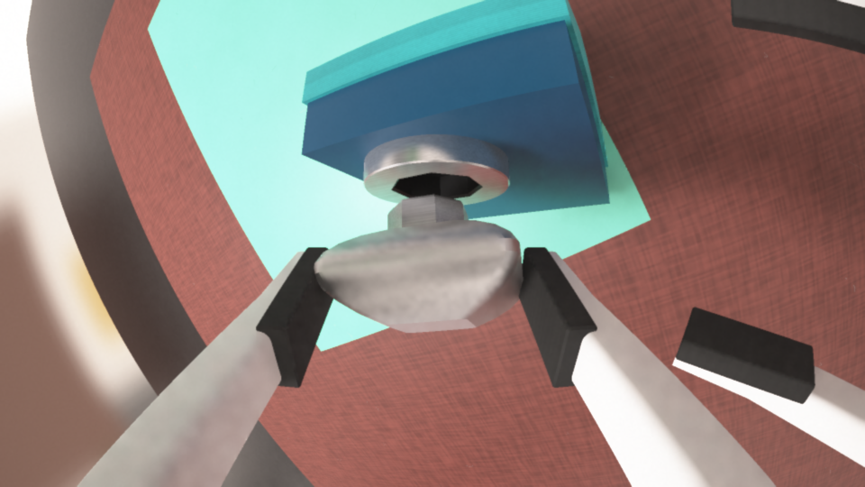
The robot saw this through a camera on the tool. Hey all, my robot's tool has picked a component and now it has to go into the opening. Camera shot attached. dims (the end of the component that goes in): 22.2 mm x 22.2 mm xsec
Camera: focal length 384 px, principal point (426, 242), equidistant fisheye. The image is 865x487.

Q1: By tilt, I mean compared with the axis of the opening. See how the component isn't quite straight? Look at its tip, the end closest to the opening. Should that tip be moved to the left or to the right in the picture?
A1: Right

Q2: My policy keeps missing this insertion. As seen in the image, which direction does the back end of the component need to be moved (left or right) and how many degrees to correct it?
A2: Left, 2 degrees

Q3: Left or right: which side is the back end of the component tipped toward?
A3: Right

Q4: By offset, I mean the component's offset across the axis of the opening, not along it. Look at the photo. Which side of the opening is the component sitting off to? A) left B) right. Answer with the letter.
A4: A

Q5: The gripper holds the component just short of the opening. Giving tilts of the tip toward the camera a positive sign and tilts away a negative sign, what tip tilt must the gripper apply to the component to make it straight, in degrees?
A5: +10°

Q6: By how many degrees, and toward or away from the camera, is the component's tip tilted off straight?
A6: 10 degrees, away from the camera.
